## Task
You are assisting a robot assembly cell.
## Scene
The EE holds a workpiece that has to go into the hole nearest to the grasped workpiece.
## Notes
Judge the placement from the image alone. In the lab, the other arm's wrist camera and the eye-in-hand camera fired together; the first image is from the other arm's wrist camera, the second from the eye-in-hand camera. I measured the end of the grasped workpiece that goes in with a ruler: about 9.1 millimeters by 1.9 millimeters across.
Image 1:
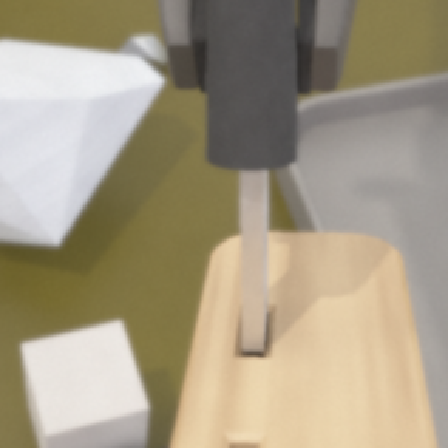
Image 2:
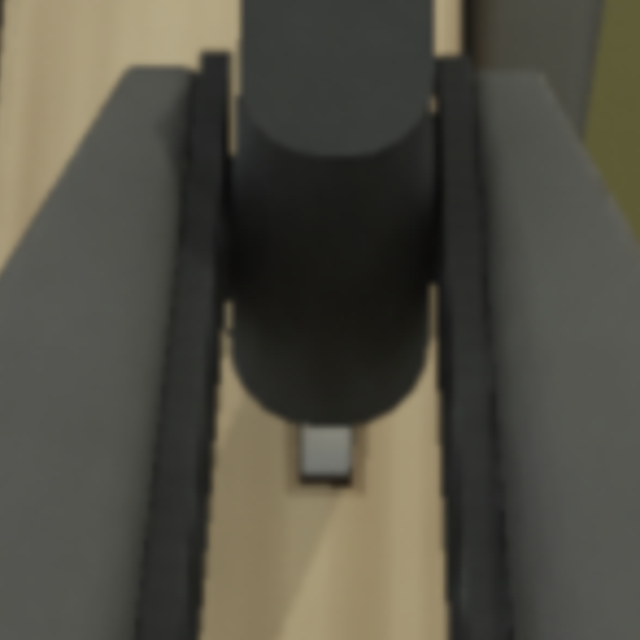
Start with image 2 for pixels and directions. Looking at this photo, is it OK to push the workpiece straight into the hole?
Yes. It's lined up and straight, so slide it straight in.
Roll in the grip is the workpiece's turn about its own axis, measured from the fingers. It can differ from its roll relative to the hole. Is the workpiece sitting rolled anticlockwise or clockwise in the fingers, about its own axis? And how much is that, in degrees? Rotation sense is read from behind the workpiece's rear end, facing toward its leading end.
0.0 degrees
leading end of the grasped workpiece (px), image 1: [255, 328]
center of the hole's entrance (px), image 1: [255, 329]
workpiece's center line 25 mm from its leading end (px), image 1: [253, 49]
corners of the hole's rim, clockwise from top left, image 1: [246, 306], [270, 306], [266, 355], [239, 354]
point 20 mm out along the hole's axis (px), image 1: [254, 112]
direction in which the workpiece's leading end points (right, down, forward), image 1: [-0.01, 0.91, 0.40]
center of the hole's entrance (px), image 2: [327, 367]
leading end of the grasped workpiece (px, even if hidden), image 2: [327, 364]
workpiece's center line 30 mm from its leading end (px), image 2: [334, 79]
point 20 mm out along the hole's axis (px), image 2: [332, 191]
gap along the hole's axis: 0.2 mm
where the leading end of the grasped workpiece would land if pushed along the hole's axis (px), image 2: [327, 366]
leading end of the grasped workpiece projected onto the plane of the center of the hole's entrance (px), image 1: [255, 329]
